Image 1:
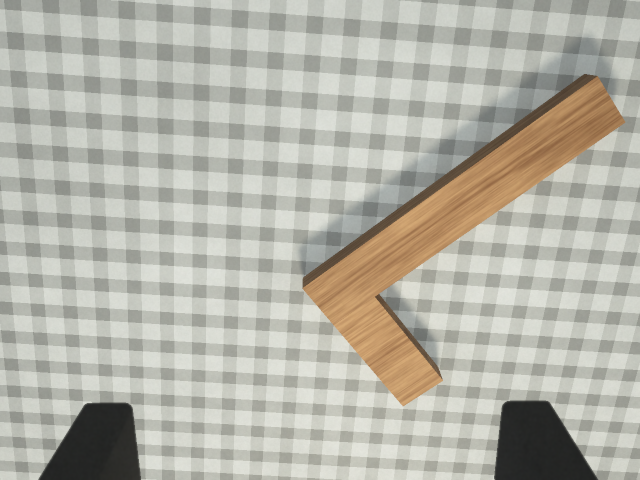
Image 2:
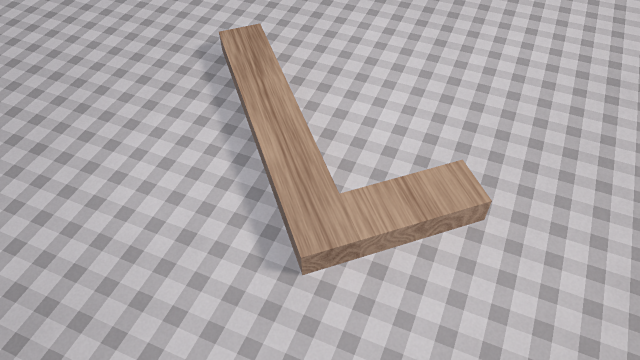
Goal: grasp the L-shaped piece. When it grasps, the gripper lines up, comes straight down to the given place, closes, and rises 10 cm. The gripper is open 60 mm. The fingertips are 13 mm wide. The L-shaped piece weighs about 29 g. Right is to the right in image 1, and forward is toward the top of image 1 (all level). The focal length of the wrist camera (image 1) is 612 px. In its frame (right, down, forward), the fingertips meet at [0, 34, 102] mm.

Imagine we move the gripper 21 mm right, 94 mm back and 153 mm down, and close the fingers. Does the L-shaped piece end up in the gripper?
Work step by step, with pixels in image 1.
Open fingertips: [298, 400] and [430, 400]
Their height above the table: 6 mm
Way in: clear.
The fingers overlap it by 6 mm from their tips.
They only catch its edge, so the first finger pushes it aside.
Answer: No

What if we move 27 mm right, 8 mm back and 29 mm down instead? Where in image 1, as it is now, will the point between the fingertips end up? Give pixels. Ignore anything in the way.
[442, 387]

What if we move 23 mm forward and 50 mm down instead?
[317, 220]

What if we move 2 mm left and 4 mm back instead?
[304, 463]

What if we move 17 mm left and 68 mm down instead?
[255, 283]
